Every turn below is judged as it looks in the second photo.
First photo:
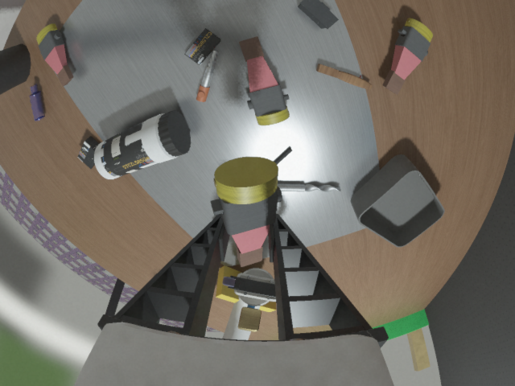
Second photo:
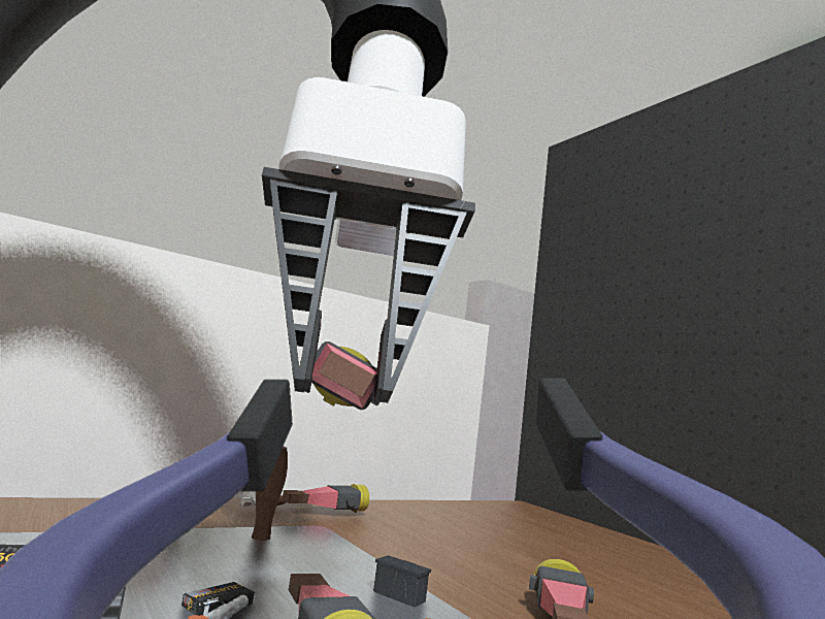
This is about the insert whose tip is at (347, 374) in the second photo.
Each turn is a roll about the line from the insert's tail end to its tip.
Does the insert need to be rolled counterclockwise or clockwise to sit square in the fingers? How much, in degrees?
counterclockwise, 22 degrees
